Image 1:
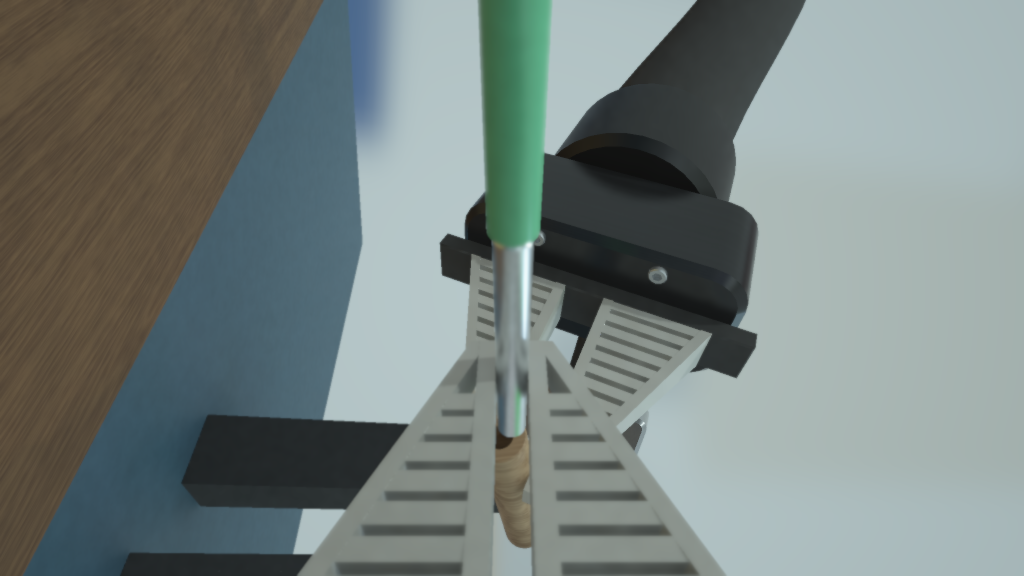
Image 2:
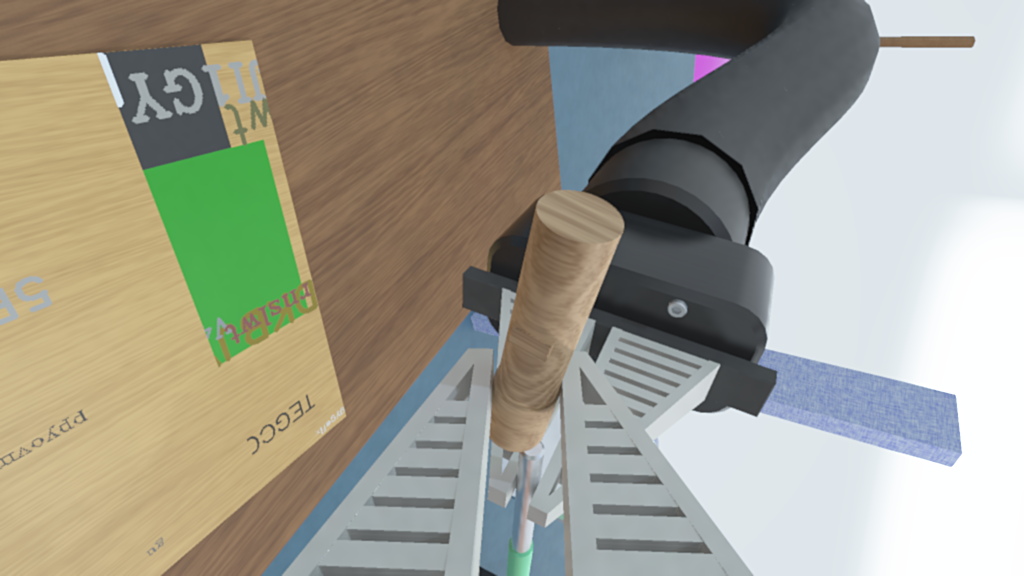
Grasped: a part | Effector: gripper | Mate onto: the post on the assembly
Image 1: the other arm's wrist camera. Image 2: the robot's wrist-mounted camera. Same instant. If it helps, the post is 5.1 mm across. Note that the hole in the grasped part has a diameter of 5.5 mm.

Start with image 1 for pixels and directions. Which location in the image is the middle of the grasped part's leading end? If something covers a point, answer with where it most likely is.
(500, 436)

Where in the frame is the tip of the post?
(511, 426)

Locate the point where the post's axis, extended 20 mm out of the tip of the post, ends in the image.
(511, 476)

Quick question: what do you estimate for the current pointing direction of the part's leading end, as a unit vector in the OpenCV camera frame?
[-0.13, -0.72, -0.68]

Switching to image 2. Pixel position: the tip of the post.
(532, 447)

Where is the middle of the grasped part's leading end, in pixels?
(514, 424)

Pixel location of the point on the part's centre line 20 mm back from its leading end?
(537, 352)

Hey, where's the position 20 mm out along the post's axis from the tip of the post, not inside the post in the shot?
(539, 382)

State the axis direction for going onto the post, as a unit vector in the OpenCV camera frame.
[-0.04, 0.76, 0.65]

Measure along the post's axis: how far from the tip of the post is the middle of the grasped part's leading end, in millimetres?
12 mm

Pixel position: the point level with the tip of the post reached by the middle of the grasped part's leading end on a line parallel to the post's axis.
(511, 461)

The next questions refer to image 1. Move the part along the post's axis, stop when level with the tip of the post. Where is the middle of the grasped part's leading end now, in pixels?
(499, 403)

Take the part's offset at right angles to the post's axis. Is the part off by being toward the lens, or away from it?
Away from the lens, 5 mm.

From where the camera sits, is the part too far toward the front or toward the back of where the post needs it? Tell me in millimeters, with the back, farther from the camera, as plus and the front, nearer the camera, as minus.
+5 mm

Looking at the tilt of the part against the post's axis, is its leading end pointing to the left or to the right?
left

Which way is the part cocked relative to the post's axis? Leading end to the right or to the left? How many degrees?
8 deg left

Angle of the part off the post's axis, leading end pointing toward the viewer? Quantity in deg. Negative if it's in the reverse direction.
-1
